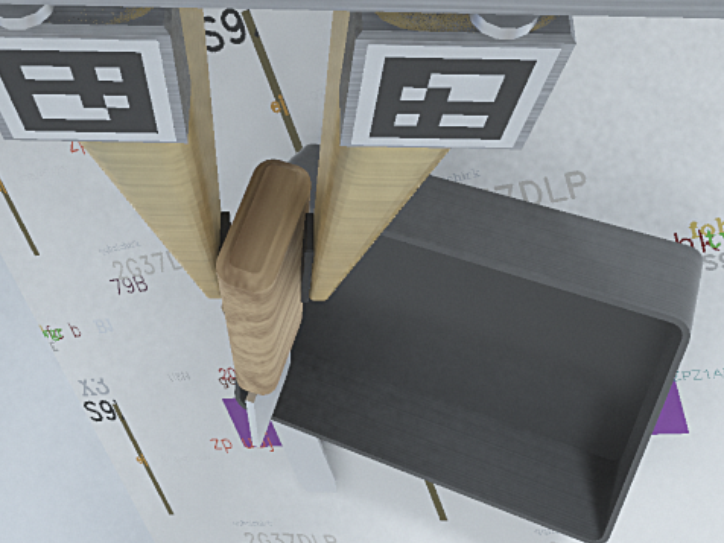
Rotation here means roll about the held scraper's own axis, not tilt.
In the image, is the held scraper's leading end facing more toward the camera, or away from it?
Away

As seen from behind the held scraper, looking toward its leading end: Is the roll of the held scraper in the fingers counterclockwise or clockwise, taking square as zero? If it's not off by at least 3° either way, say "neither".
Clockwise

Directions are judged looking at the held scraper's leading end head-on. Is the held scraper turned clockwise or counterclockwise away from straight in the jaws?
Counterclockwise

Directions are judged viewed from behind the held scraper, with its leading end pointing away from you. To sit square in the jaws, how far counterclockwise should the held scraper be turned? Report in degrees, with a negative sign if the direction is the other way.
18.9
